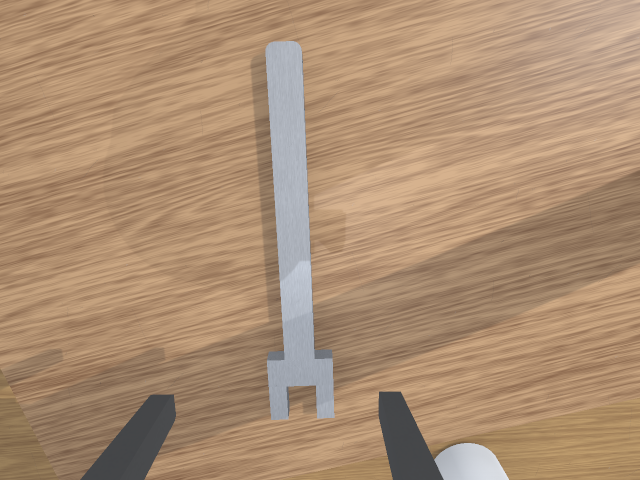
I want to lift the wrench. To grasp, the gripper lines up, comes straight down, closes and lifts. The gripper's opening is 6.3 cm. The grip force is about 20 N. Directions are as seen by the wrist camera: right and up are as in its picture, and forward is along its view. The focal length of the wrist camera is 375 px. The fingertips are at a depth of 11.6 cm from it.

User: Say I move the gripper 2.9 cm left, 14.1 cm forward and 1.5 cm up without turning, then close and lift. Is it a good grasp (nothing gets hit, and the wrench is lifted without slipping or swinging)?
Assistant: No.

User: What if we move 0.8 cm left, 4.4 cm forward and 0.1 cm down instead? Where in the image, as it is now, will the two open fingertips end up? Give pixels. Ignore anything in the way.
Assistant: [195, 362] and [343, 360]

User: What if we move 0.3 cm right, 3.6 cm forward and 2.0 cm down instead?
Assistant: [216, 415] and [372, 413]

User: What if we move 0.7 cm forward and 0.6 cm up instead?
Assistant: [183, 377] and [375, 374]
